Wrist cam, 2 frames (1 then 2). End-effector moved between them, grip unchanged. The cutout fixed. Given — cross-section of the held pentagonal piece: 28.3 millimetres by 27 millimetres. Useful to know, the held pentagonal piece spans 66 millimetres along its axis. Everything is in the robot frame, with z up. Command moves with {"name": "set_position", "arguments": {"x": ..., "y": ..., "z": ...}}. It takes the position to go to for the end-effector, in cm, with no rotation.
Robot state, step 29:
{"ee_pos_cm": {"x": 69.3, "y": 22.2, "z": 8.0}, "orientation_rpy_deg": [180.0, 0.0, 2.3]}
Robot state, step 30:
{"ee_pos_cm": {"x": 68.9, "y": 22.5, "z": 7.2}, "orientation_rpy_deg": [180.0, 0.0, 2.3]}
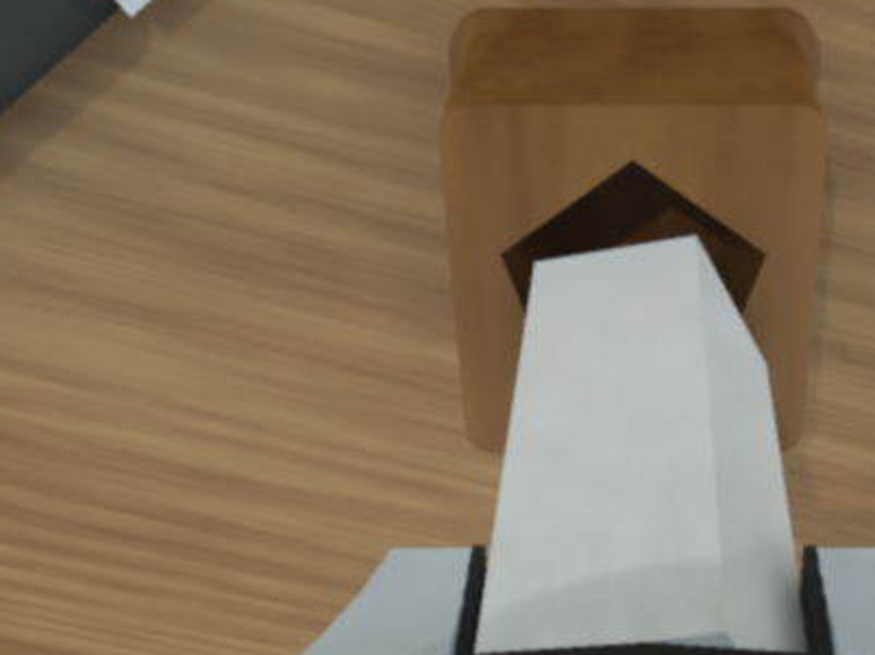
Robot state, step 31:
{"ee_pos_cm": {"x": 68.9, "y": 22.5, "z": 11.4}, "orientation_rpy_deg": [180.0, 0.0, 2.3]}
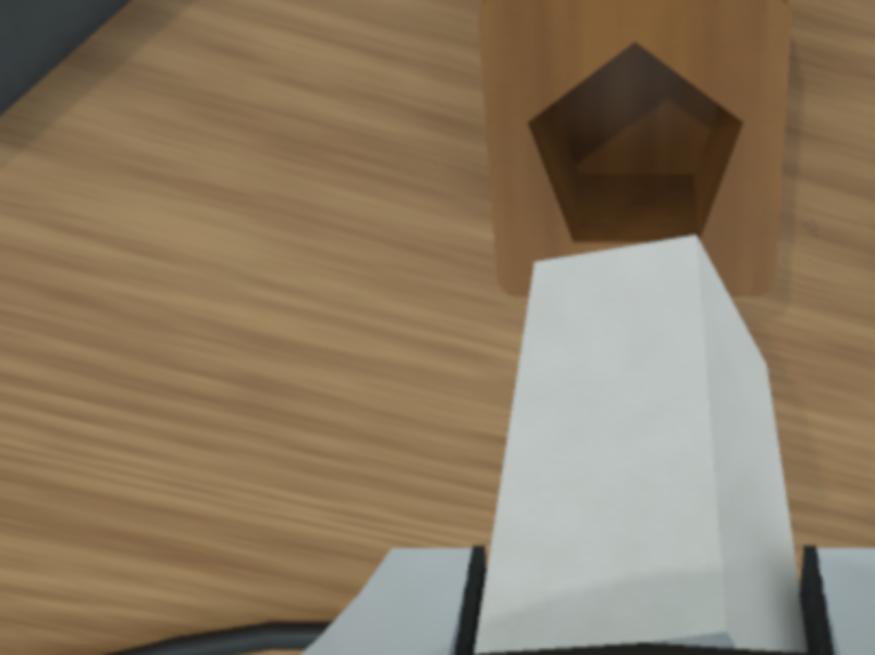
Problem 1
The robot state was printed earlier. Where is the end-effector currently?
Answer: {"x": 68.9, "y": 22.5, "z": 11.4}
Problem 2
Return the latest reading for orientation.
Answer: [180.0, 0.0, 2.3]
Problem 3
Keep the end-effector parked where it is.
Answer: {"name": "set_position", "arguments": {"x": 68.9, "y": 22.5, "z": 11.4}}
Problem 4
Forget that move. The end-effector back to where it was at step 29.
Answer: {"name": "set_position", "arguments": {"x": 69.3, "y": 22.2, "z": 8.0}}
